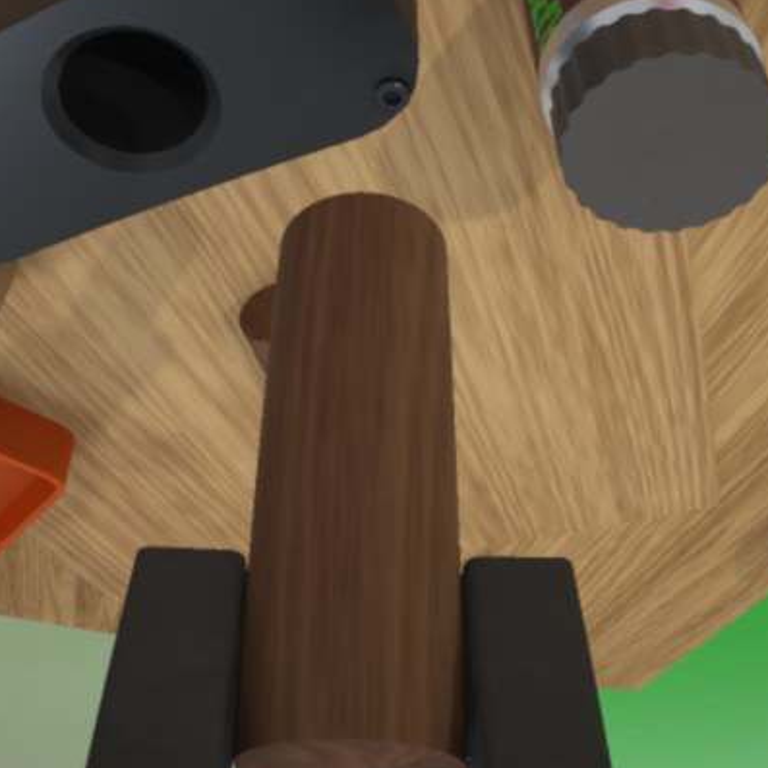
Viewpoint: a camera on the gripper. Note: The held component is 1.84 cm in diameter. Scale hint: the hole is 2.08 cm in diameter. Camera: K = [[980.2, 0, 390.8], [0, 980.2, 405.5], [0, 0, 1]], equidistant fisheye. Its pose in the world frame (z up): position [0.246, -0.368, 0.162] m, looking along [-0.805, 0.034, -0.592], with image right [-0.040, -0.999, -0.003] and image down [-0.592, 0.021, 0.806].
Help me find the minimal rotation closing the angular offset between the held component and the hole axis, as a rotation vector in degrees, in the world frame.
[0, 0, 0]

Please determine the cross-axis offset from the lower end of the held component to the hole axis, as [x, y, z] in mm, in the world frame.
[2.3, 31.7, 0.0]

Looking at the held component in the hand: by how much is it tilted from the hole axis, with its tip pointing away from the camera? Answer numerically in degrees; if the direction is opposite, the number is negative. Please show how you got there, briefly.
If it were straight, the held component would be seen about 45° from end-on
It's seen about 45° from end-on
Its tail end leans 45 - 45 = 0°
Answer: 0

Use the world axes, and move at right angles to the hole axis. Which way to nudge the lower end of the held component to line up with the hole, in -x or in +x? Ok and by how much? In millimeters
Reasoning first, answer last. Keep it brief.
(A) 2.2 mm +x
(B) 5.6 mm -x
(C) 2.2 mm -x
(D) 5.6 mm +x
Move right ≈ -31.0 mm, along [-0.28, -0.96, 0.00]
Move away from the camera ≈ 6.8 mm, along [-0.96, 0.28, 0.00]
x: -31.0 × -0.28 + 6.8 × -0.96 = 2.2 mm
Answer: A

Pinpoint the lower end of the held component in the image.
(363, 254)

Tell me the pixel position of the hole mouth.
(129, 103)

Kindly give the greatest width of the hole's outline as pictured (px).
153

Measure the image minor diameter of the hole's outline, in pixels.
121

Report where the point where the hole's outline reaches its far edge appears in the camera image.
(124, 161)

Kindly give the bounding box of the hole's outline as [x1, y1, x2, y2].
[54, 38, 205, 162]

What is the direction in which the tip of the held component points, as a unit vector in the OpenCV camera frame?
[0.00, -0.81, 0.59]

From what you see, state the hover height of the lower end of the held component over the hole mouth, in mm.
28.3

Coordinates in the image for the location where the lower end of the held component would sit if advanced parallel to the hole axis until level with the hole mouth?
(368, 103)
